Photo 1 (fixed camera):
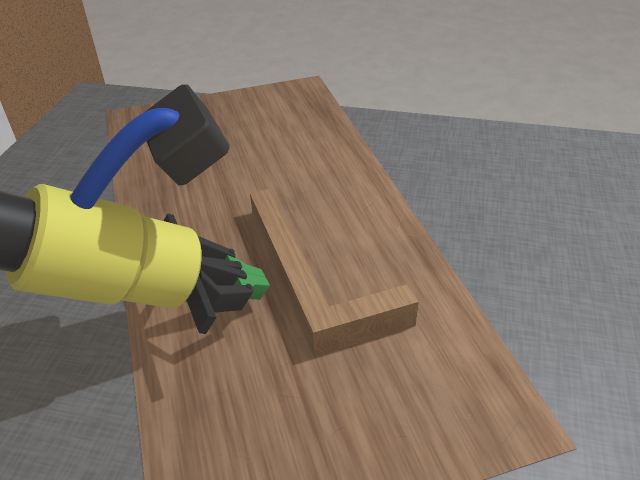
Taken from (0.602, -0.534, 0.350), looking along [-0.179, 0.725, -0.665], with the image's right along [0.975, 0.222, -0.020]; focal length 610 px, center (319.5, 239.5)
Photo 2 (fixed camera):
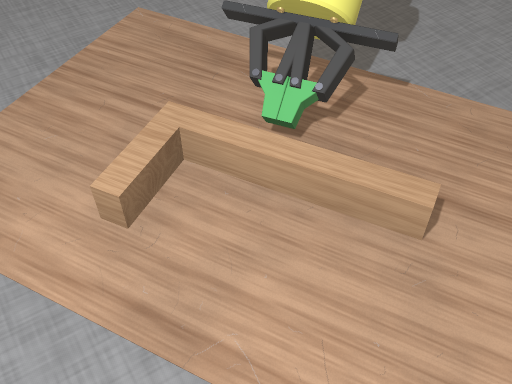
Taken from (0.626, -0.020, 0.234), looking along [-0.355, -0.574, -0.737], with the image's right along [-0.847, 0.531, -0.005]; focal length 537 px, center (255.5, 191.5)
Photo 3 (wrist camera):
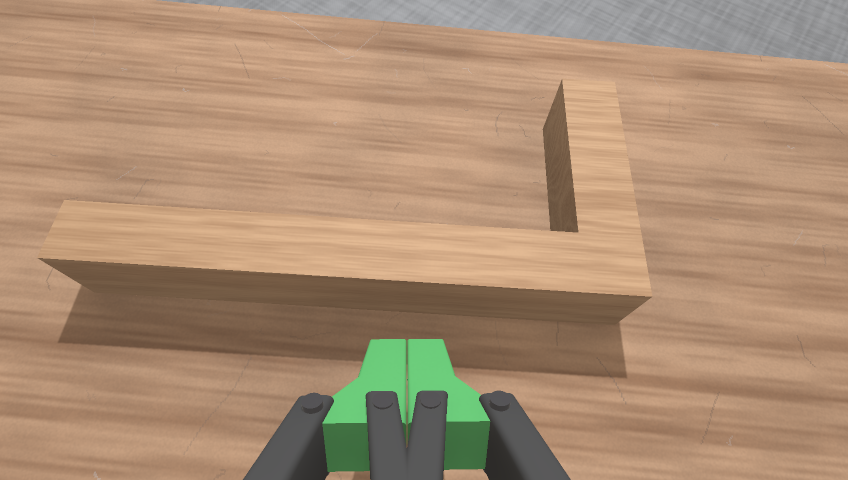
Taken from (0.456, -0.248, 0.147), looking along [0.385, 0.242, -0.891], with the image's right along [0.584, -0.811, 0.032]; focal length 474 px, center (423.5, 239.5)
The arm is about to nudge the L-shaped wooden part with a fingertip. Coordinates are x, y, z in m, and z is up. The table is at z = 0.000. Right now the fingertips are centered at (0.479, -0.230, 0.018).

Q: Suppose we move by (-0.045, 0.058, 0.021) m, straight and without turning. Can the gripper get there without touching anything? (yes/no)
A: yes

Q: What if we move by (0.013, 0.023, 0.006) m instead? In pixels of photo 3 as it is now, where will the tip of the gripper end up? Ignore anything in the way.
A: (369, 271)

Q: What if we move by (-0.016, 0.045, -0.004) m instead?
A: (249, 317)

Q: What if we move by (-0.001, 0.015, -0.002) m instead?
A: (360, 335)
